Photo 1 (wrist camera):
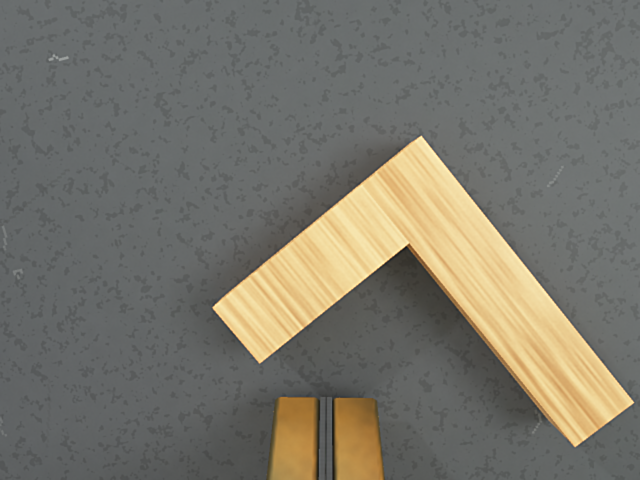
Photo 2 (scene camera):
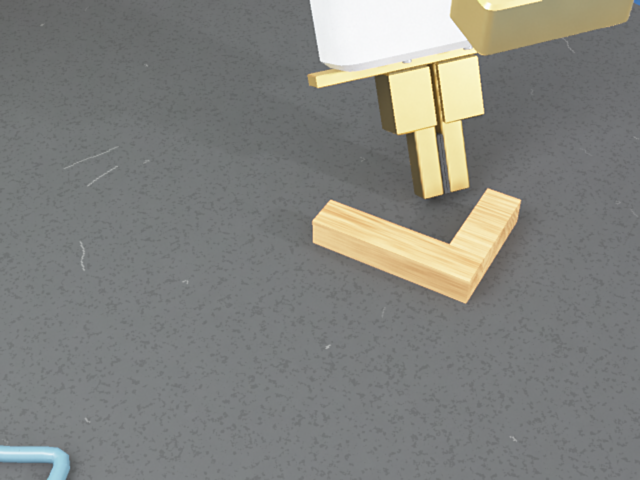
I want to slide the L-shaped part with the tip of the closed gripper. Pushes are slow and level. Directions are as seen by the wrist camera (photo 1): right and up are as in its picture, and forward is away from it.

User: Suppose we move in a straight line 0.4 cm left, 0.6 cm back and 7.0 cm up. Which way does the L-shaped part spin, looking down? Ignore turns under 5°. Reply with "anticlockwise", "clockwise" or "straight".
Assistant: clockwise

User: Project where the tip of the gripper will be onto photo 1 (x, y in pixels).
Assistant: [310, 161]
